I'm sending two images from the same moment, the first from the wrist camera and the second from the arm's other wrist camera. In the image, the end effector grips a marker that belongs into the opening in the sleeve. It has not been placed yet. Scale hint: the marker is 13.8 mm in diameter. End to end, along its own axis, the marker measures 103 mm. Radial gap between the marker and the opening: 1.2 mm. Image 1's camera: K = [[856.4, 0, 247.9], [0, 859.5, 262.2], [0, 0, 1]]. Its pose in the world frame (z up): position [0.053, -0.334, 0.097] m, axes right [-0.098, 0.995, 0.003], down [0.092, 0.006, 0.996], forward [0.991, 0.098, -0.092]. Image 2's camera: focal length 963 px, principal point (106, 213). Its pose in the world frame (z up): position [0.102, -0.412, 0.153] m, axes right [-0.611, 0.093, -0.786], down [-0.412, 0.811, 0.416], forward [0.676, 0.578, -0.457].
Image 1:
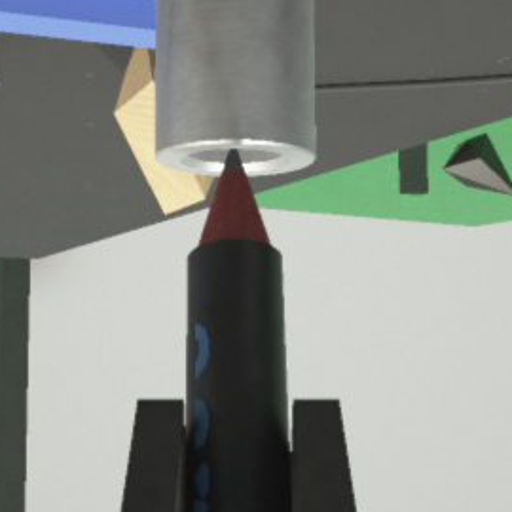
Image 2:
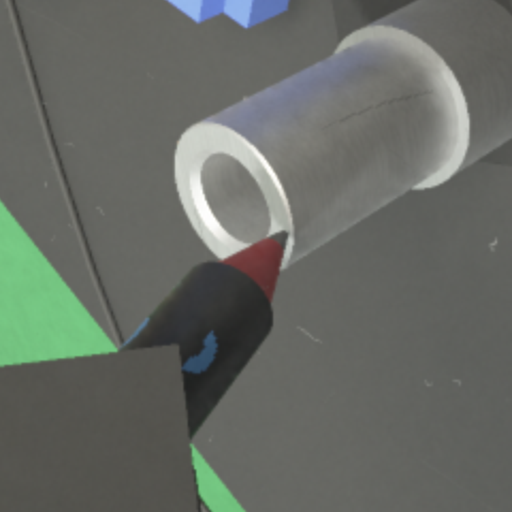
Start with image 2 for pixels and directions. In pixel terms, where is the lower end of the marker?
(284, 233)
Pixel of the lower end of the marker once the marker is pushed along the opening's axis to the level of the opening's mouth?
(290, 230)
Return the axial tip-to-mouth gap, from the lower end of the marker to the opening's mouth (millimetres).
1.2 mm
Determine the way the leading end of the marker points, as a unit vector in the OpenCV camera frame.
[0.55, -0.51, 0.66]
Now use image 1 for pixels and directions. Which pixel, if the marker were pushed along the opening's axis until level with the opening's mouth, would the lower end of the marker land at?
(233, 143)
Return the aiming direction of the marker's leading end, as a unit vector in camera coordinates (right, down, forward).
[-0.02, -0.91, 0.41]
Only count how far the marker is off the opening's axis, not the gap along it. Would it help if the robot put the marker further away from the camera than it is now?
Yes
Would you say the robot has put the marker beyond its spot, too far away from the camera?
No
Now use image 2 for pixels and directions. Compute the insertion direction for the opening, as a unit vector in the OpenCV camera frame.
[0.79, -0.42, 0.46]
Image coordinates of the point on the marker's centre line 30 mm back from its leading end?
(184, 357)
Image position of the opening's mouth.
(228, 202)
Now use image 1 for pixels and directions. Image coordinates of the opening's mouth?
(235, 161)
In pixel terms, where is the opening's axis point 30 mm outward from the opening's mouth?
(235, 340)
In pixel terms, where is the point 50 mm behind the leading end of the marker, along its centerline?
(238, 485)
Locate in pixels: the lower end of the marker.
(233, 150)
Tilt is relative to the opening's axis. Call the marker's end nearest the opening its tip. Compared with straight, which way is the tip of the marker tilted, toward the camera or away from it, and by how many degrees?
Away from the camera, 19°
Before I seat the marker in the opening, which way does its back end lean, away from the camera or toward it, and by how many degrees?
Toward the camera, by 19 degrees.
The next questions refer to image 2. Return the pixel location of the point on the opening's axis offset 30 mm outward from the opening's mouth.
(78, 287)
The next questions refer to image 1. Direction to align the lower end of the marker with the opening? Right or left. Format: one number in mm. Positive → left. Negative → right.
-0.3
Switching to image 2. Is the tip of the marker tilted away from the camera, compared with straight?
Yes
